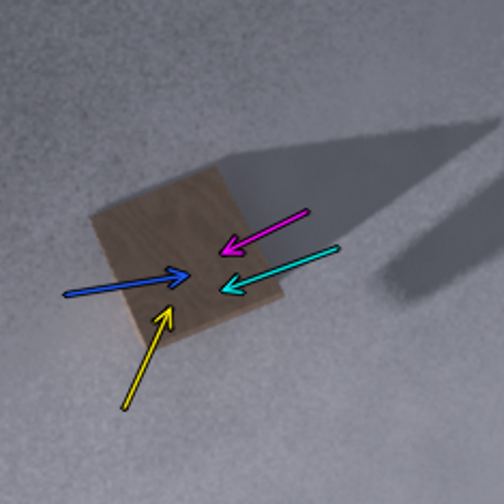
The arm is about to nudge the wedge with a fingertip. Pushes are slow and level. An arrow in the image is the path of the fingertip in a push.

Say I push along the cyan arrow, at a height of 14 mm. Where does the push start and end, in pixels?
From [337, 248] to [223, 290]

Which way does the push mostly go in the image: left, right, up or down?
left

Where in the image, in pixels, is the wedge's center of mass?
[189, 273]

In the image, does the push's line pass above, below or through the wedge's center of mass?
Below it

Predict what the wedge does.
It slides, and turns clockwise by about 10° (seen from above).
